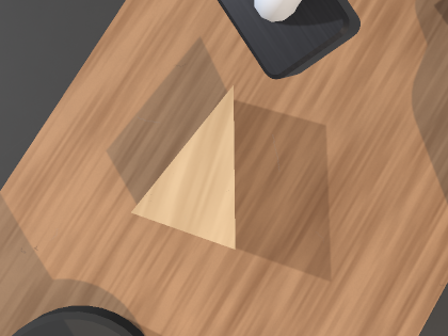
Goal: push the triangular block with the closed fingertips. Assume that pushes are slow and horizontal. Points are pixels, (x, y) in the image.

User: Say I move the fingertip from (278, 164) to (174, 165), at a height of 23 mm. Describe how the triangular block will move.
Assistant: It slides, and turns counterclockwise by about 45° (seen from above).
